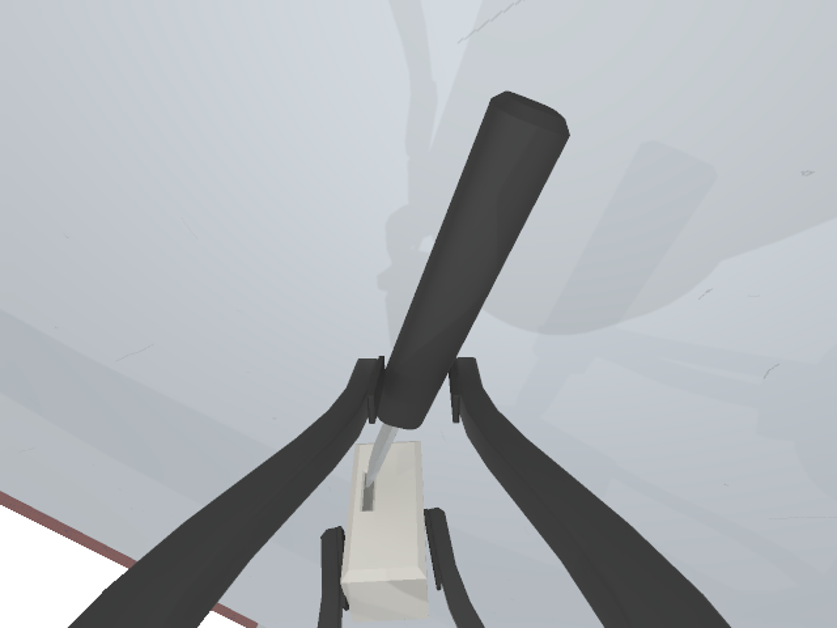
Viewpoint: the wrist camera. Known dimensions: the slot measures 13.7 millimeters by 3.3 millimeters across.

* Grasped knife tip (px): [368, 474]
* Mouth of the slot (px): [368, 489]
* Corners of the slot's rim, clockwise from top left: [364, 471], [374, 471], [372, 508], [361, 509]
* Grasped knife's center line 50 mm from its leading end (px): [415, 369]
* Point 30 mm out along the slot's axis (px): [357, 431]
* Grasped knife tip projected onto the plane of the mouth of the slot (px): [370, 484]

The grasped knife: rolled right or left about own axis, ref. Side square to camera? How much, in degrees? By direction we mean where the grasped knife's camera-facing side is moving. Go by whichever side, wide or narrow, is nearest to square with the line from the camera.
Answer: Right, 15 deg

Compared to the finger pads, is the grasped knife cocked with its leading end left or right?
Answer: Left

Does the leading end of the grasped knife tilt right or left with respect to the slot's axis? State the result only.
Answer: Left

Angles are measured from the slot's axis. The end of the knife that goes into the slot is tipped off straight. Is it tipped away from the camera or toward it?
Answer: away

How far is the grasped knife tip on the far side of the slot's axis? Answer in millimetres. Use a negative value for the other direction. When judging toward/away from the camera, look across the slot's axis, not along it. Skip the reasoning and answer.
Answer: 1.7

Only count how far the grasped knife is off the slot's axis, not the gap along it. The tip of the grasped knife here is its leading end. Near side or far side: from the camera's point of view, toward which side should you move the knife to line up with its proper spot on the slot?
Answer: Near side
